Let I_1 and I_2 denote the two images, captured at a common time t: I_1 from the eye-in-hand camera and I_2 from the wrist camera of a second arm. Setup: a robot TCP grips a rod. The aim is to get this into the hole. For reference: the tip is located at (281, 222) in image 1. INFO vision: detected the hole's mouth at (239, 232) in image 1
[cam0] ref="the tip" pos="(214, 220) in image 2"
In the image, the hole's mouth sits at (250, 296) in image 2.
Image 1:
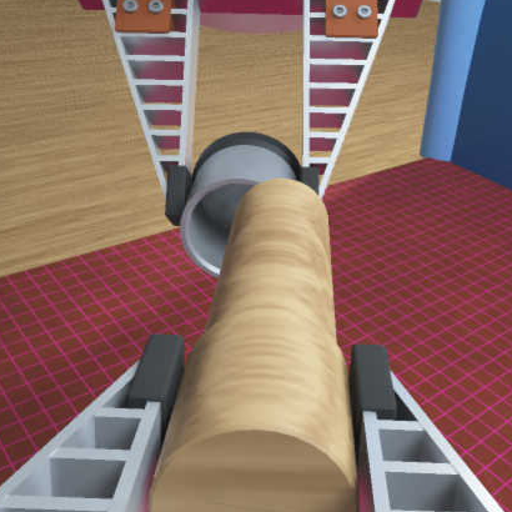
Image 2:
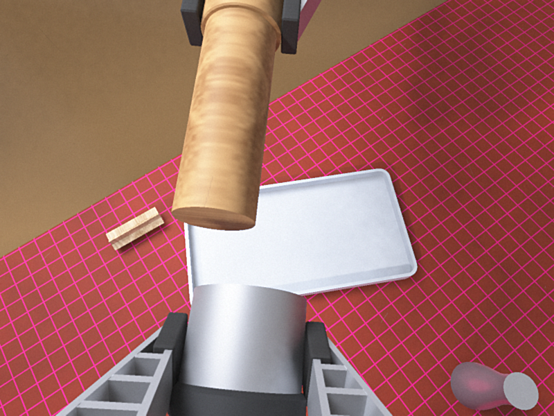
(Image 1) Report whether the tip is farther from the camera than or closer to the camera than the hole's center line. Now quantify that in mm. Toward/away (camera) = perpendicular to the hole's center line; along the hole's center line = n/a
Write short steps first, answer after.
Image 1: tip at (281, 222), hole at (239, 232)
Image 2: tip at (214, 220), hole at (250, 296)
Let g be the gap along the axis, d the offset away from image 1's camera, and s the offset to the right in image 1
s ≈ 11.0 mm
In image 1 it looks -4.3 mm out along the axis: 0.5 g + 0.86 d - 0.05 s = -4.3
In image 2 it looks 20.2 mm out along the axis: 0.99 g - 0.16 d - 0.02 s = 20.2
Solving: g = 18.2 mm, d = -14.9 mm
Answer: 14.9 mm closer
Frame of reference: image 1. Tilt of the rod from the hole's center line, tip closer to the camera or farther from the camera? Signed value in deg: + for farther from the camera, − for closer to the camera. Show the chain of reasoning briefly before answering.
If it were straight, the rod would be seen about 29° from end-on
It's seen about 24° from end-on
Its rear end leans 29 - 24 = 5° closer to the camera, so its tip points farther from the camera
Answer: 5
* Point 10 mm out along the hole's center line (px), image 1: (235, 250)
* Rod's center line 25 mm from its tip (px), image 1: (277, 267)
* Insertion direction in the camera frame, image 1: [-0.02, -0.38, 0.92]
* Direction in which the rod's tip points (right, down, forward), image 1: [-0.02, -0.30, 0.95]
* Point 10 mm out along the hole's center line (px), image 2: (254, 263)
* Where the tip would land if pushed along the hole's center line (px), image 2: (203, 283)
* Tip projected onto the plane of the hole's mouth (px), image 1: (283, 191)
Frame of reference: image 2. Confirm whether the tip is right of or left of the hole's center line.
Left
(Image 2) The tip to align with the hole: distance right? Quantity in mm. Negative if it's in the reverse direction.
13.8
